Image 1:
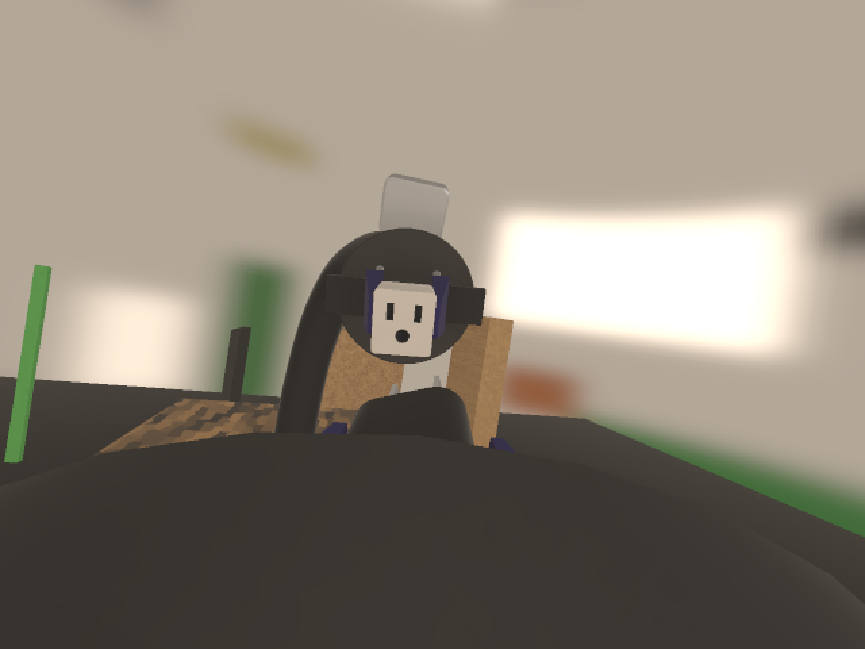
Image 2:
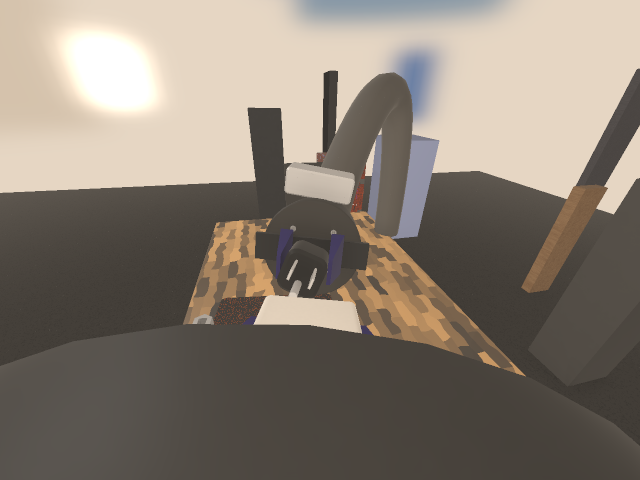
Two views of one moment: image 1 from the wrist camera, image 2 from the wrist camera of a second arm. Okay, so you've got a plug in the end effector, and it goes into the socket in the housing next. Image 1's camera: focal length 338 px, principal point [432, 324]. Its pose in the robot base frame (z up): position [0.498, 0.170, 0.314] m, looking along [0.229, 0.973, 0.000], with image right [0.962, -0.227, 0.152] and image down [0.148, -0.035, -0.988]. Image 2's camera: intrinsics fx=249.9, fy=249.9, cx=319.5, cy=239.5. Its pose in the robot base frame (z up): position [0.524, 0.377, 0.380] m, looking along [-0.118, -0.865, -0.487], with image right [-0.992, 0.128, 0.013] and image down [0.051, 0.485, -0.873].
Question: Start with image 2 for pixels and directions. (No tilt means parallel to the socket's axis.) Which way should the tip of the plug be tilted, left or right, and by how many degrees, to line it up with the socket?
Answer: Right, 4 degrees
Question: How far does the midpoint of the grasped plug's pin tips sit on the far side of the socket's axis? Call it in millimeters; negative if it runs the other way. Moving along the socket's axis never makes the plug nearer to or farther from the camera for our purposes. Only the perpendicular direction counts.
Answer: 11
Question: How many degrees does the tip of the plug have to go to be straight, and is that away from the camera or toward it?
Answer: 2°, away from the camera
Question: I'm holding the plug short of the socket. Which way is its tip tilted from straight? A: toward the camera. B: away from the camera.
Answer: A
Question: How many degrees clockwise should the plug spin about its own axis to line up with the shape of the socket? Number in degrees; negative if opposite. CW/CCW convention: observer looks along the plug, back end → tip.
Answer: 19
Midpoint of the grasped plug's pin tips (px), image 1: [421, 403]
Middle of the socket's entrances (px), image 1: [403, 323]
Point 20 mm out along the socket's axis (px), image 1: [401, 336]
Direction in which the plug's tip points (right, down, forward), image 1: [0.02, -0.28, 0.96]
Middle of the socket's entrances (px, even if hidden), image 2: [307, 340]
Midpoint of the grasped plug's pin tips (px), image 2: [296, 287]
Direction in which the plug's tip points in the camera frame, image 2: [-0.07, 0.22, -0.97]
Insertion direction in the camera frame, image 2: [-0.01, 0.27, -0.96]
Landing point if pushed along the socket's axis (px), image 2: [279, 364]
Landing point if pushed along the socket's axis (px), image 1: [419, 346]
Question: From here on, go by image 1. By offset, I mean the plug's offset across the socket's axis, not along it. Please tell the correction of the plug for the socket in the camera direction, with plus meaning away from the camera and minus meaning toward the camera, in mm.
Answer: -10 mm
